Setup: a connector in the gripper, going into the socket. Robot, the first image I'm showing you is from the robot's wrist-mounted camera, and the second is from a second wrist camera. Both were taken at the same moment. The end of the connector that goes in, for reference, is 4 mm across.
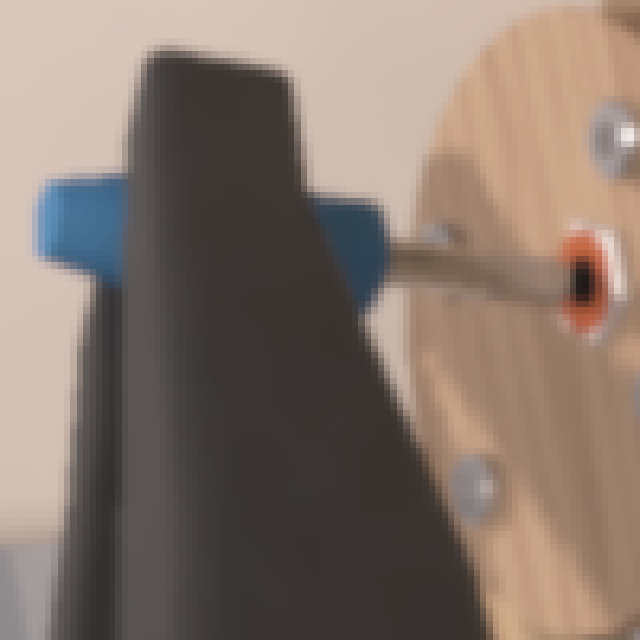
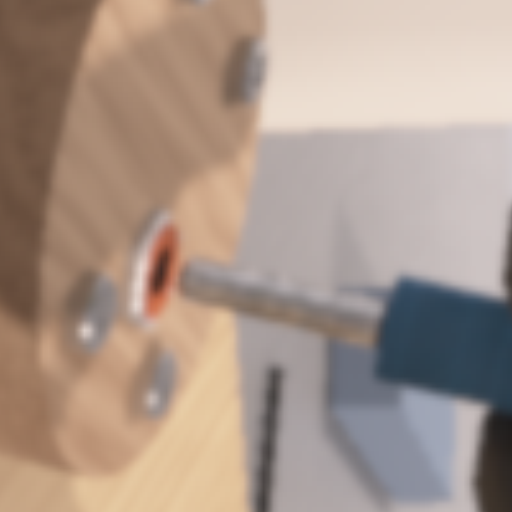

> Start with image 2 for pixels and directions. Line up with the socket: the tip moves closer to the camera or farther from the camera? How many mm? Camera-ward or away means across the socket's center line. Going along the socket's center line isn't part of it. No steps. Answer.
farther, 0.1 mm
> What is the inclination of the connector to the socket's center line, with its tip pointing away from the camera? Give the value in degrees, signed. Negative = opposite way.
-7
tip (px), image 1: (563, 283)
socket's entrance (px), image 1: (583, 281)
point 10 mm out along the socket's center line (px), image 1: (477, 284)
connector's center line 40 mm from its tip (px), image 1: (99, 226)
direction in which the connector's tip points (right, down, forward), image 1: [0.93, 0.13, 0.35]
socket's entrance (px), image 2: (160, 271)
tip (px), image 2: (182, 276)
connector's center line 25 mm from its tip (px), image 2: (467, 345)
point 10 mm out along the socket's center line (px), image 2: (271, 294)
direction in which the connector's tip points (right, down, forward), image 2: [-0.95, -0.22, 0.21]
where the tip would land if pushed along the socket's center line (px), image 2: (160, 271)
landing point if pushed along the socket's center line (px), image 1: (584, 282)
